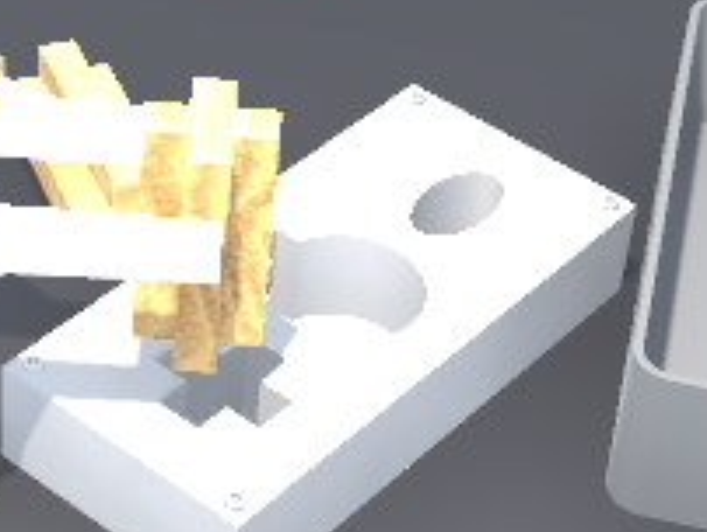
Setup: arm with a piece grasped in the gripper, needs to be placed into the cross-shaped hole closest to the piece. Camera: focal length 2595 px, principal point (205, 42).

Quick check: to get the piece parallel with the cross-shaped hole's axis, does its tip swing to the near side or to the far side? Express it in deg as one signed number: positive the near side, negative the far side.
0
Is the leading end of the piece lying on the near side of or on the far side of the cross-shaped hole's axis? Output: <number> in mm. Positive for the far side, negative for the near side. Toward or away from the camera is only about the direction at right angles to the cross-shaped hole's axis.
1.3
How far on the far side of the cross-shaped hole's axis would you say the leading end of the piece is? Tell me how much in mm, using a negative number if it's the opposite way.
1.3
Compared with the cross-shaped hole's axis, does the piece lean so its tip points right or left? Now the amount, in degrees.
0°
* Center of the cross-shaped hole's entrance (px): (223, 378)
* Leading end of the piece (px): (197, 330)
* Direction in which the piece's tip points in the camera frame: [-0.06, 0.81, 0.58]
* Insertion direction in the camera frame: [-0.06, 0.81, 0.58]
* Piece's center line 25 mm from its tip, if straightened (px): (202, 255)
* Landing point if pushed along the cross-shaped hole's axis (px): (194, 372)
